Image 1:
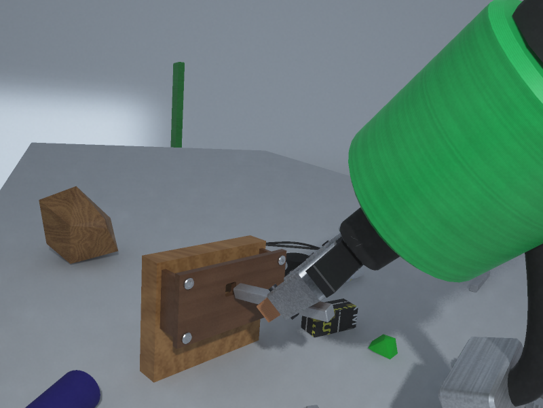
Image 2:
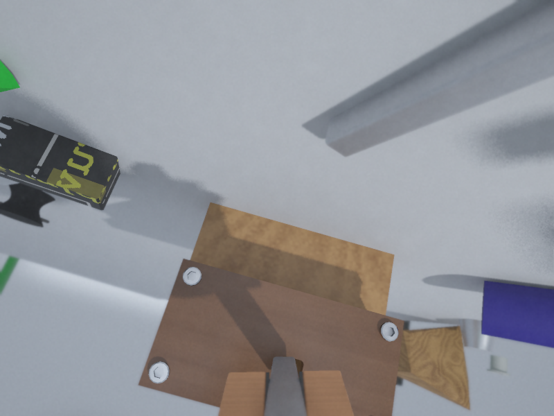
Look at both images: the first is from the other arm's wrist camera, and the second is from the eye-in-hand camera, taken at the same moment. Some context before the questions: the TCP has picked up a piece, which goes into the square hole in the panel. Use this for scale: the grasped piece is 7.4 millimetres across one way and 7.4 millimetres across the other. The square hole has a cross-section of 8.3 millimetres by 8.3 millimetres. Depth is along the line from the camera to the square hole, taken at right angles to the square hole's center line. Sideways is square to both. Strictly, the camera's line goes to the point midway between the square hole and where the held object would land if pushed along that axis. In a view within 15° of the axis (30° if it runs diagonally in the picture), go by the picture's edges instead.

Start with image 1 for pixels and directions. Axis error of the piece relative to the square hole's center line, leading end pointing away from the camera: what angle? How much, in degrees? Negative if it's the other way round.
-1.4

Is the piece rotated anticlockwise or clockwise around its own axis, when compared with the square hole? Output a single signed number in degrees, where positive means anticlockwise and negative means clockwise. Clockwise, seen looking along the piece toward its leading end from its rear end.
+16.2

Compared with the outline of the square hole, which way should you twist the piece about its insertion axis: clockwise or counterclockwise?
Twist it clockwise.

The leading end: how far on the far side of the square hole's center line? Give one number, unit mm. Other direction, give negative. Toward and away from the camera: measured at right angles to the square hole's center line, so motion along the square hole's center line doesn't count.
+2.6

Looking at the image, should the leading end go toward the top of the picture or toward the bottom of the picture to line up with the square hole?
down

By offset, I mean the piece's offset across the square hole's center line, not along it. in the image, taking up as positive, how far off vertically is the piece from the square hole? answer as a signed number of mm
+1.1 mm

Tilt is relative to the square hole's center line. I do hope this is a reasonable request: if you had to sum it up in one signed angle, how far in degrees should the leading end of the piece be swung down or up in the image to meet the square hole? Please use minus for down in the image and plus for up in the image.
+8.9°

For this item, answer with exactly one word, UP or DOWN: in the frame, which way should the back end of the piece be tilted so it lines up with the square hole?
DOWN
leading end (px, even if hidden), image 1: (237, 290)
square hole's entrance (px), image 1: (230, 289)
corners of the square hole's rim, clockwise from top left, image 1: (225, 284), (236, 281), (235, 294), (225, 297)
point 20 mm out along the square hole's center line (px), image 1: (252, 300)
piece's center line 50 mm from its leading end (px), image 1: (304, 306)
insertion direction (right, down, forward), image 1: [-0.71, -0.19, 0.68]
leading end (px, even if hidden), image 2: (284, 368)
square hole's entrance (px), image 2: (290, 370)
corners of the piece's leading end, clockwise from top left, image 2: (274, 358), (293, 357), (294, 378), (274, 378)
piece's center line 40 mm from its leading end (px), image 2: (284, 401)
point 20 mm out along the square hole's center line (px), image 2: (300, 377)
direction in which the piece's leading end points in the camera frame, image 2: [0.02, 0.24, 0.97]
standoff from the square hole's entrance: 3.4 mm
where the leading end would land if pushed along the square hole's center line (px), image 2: (282, 367)
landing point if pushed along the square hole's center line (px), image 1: (234, 288)
